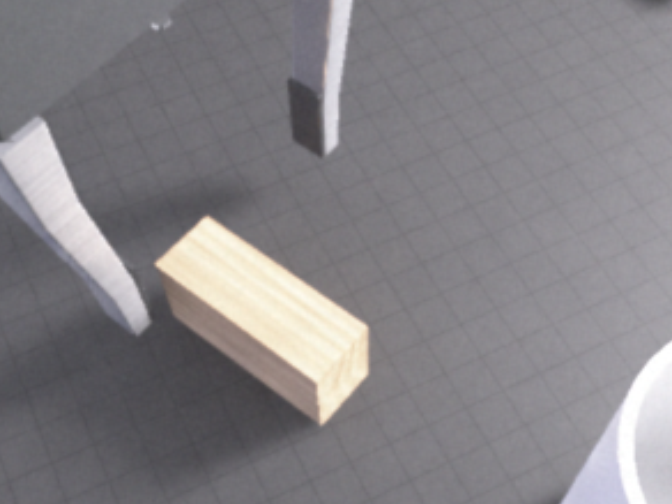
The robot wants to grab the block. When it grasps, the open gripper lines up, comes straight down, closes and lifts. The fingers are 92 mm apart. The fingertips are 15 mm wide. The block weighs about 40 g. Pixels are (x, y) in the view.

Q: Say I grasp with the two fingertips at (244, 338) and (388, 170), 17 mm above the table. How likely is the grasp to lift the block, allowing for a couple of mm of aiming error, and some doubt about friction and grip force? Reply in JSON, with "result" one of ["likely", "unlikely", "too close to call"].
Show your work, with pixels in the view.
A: Way in: a finger hits the block at (251, 328).
Answer: {"result": "unlikely"}
